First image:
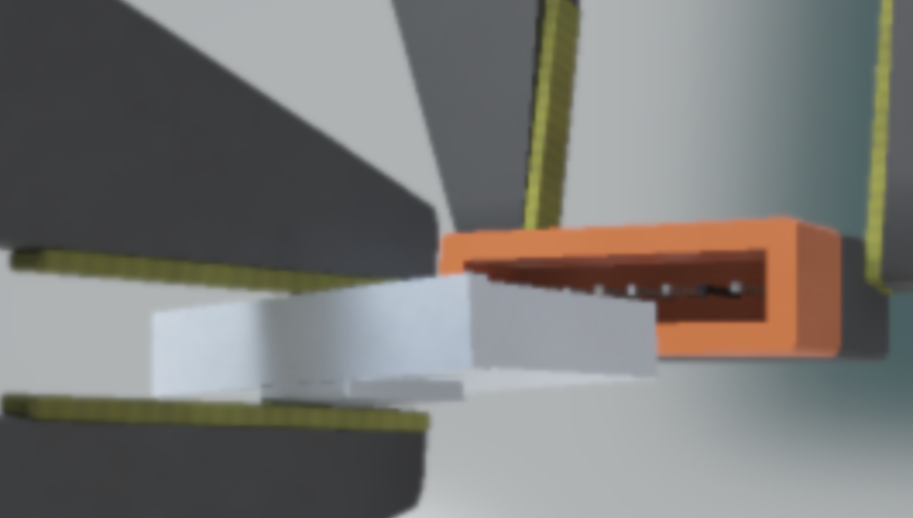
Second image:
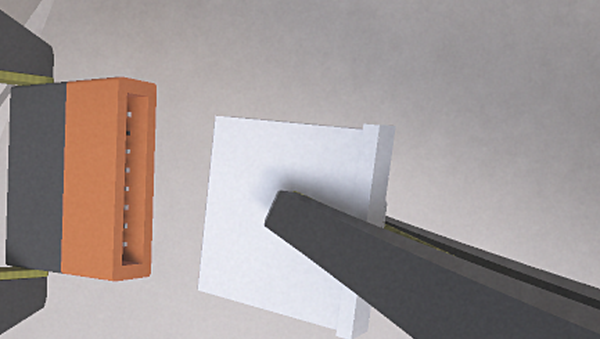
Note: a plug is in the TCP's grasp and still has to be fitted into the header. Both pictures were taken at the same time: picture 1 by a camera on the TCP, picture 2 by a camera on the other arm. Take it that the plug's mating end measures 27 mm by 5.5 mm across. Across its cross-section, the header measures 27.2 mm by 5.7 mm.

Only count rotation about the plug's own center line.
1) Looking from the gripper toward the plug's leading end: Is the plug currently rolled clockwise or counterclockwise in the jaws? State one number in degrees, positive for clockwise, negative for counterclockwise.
-7
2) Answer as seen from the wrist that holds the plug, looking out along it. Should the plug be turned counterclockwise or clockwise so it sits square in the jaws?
clockwise
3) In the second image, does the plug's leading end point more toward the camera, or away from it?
away
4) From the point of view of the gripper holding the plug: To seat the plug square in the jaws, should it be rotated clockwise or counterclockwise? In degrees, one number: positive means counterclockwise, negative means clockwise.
-7
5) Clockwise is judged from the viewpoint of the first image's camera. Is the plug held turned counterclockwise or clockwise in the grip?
counterclockwise
